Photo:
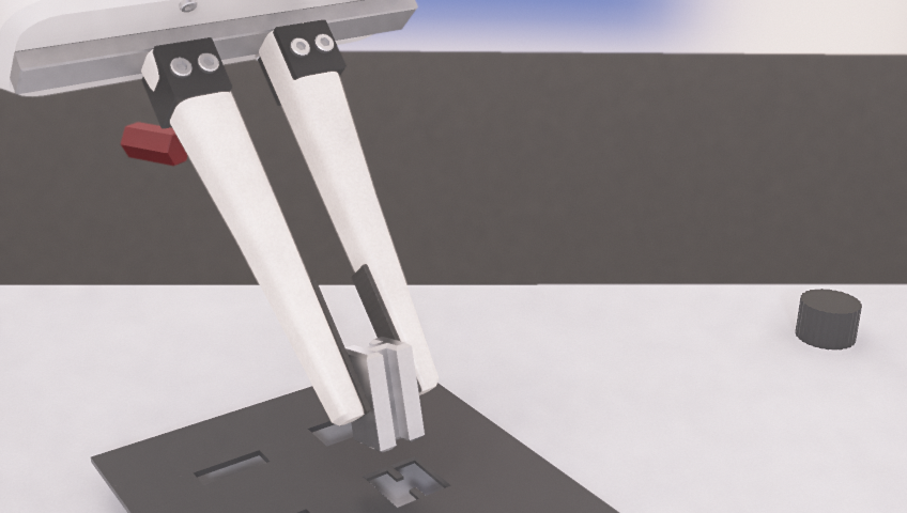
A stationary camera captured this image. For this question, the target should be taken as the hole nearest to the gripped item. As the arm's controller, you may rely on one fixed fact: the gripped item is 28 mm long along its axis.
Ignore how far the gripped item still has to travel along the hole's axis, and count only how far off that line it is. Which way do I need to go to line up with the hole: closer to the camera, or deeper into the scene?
Closer to the camera.
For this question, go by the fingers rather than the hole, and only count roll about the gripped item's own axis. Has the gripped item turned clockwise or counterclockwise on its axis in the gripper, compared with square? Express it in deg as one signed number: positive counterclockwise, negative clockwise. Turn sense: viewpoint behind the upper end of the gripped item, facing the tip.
1
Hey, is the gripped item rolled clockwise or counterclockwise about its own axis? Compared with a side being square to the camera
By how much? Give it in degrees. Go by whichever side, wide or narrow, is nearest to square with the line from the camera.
Counterclockwise, 29°
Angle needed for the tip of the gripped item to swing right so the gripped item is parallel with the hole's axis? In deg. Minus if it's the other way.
-8
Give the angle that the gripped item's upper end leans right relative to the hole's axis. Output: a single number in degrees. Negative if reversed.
-8
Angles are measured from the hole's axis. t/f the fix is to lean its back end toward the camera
true
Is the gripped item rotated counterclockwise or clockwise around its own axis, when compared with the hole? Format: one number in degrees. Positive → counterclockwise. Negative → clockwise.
0
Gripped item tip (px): (389, 440)
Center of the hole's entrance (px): (406, 480)
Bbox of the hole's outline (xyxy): [369, 458, 443, 504]
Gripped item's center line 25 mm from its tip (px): (376, 354)
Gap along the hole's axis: 11.4 mm
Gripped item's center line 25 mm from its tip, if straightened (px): (388, 360)
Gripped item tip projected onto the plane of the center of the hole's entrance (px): (389, 475)
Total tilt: 14°
